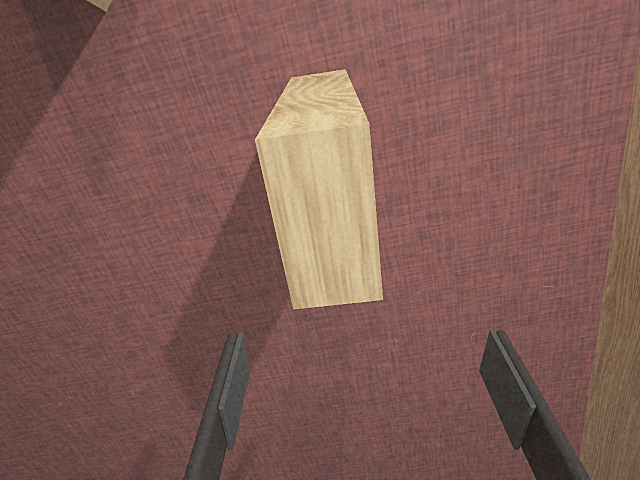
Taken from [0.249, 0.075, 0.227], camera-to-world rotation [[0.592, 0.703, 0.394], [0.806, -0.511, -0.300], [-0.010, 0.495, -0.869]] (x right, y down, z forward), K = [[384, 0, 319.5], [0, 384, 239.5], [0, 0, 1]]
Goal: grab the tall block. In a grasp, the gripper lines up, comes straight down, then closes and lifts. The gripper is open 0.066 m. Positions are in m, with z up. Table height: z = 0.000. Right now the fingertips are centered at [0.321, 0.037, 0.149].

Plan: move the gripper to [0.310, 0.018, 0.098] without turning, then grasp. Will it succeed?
Yes

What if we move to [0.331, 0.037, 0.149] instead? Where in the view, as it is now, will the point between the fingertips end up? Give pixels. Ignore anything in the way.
[383, 372]

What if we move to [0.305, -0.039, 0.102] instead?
[185, 322]
